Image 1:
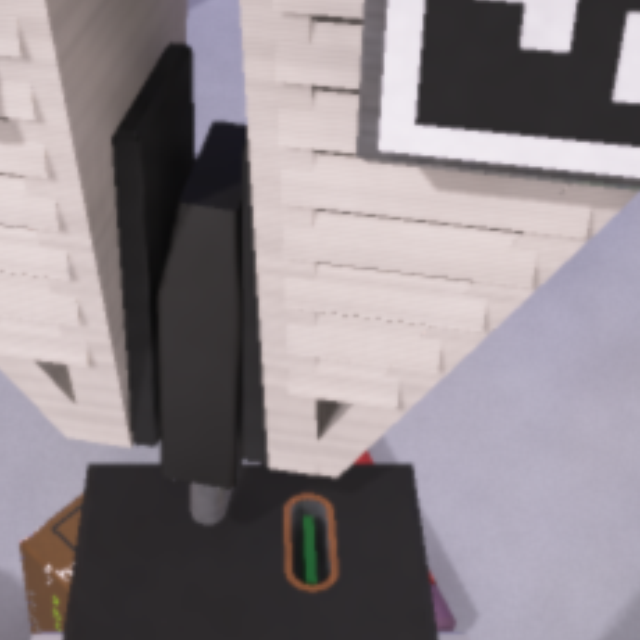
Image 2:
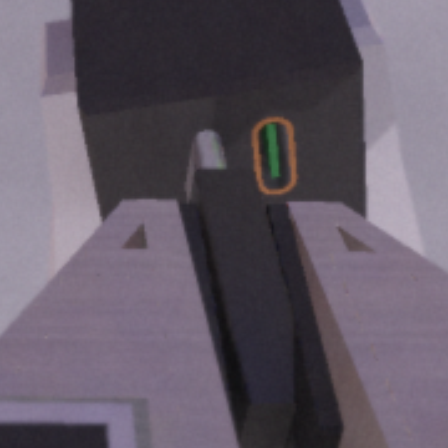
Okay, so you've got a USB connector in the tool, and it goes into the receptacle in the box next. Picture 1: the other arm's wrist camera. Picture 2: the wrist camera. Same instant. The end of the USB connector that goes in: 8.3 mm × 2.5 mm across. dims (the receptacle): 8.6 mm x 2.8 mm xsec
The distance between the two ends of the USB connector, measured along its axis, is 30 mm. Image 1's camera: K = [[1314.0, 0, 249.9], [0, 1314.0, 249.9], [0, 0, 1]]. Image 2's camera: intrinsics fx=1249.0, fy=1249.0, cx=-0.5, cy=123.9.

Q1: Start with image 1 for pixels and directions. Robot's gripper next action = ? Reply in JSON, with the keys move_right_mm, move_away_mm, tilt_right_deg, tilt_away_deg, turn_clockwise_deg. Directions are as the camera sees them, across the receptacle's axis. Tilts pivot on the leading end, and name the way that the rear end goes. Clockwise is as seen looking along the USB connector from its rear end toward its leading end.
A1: {"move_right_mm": 7.0, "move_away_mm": -3.0, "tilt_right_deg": -2, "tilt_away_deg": 5, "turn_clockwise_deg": -12}

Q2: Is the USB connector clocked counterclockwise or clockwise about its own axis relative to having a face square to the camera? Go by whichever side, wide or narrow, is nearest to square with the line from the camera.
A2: Clockwise
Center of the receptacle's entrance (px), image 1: [310, 540]
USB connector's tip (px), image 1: [217, 483]
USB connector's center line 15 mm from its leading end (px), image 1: [220, 338]
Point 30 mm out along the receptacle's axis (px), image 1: [322, 199]
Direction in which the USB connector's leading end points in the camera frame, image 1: [-0.03, 0.77, 0.64]
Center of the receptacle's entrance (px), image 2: [274, 156]
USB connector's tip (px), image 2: [201, 161]
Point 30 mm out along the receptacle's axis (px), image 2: [339, 407]
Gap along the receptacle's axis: 2.8 mm
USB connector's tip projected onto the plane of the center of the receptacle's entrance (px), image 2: [198, 142]
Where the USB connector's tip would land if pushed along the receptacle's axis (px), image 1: [217, 510]
